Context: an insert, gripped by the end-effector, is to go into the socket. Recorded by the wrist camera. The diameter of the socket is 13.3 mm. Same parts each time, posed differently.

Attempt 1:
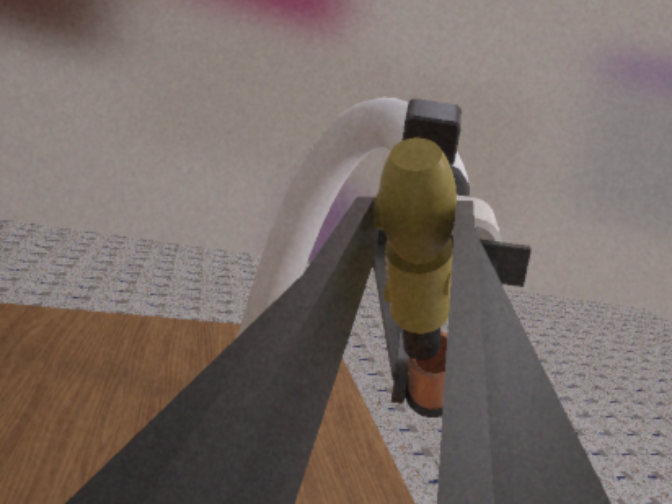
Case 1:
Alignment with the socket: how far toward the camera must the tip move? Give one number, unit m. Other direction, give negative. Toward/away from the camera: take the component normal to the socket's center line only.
0.002
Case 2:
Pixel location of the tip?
(422, 344)

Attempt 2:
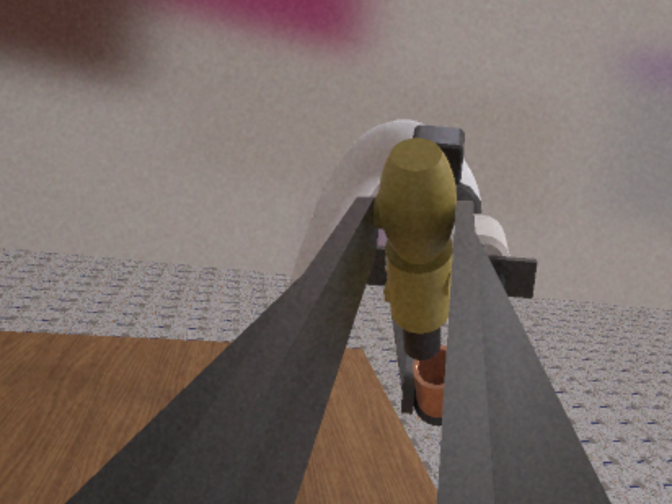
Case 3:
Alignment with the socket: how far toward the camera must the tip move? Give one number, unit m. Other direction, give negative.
-0.003
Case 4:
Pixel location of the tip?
(422, 344)

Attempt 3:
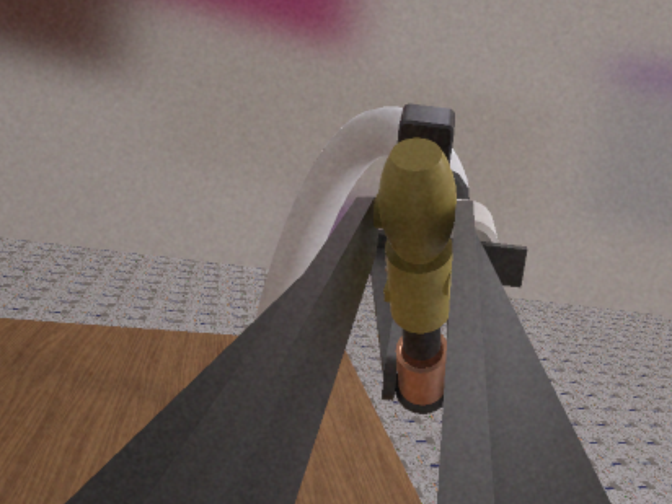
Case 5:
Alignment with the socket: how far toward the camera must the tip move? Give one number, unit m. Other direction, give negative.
0.000
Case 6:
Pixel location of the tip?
(422, 344)

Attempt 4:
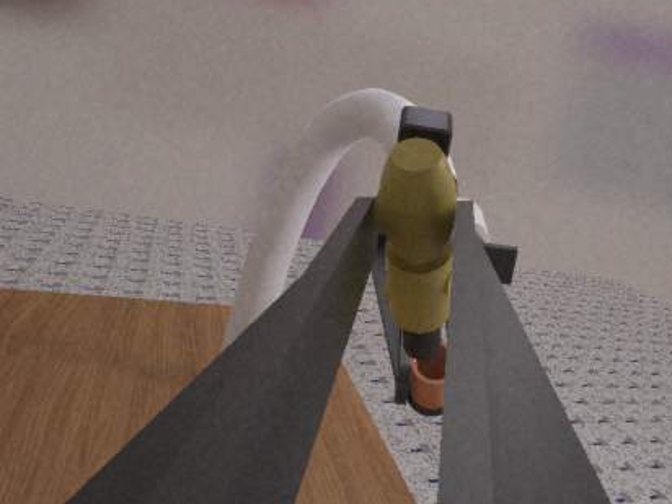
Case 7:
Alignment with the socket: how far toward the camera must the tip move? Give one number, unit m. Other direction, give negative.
-0.005
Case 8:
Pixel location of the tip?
(422, 344)

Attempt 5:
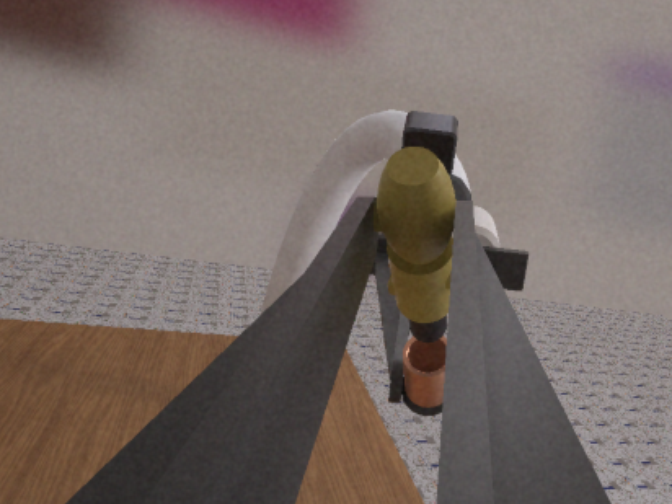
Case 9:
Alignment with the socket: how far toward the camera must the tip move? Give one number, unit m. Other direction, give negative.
0.004
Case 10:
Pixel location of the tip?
(428, 326)

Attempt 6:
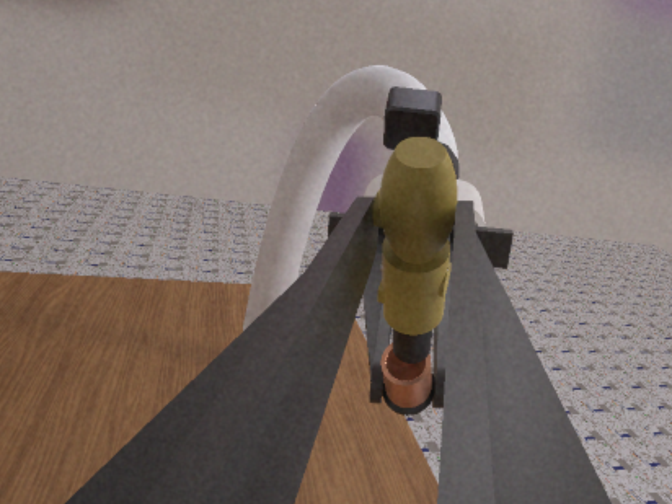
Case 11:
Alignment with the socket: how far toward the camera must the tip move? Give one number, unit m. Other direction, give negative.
-0.002
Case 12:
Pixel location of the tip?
(411, 347)

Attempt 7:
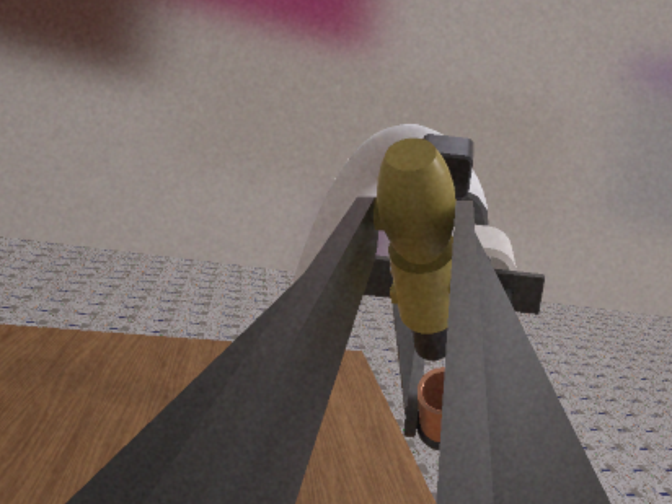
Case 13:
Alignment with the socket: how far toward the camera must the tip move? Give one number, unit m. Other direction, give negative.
0.005
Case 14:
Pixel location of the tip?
(433, 344)

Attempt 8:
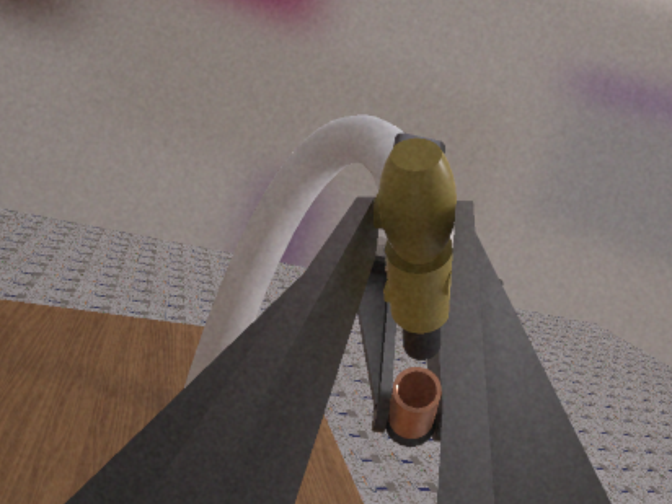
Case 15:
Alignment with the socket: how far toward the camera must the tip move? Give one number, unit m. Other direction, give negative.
0.002
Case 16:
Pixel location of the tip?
(422, 344)
